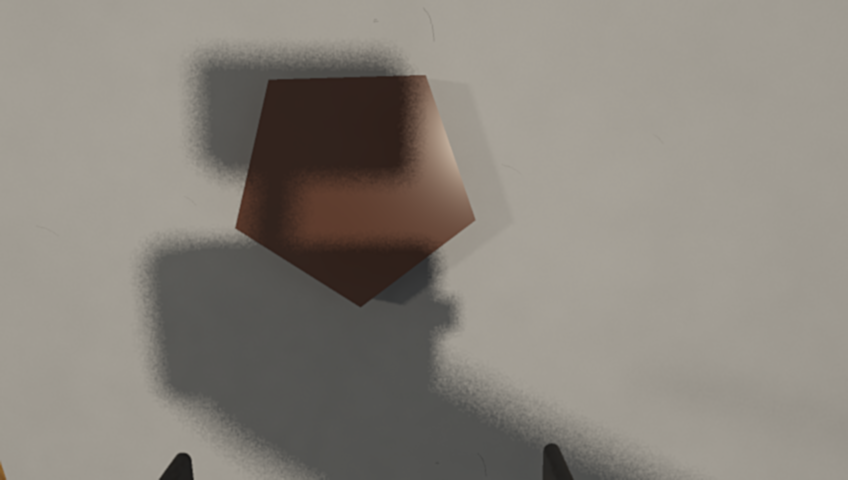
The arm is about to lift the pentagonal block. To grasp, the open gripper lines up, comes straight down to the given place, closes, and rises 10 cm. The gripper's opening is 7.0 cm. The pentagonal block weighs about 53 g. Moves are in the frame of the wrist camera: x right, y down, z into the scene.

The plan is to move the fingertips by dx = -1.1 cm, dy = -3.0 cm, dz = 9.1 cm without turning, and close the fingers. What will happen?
It slips out as the fingers close.

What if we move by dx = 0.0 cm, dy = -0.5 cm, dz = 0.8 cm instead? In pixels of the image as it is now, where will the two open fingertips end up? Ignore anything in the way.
(210, 434) and (533, 426)

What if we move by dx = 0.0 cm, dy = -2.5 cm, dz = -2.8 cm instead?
(114, 387) and (582, 376)
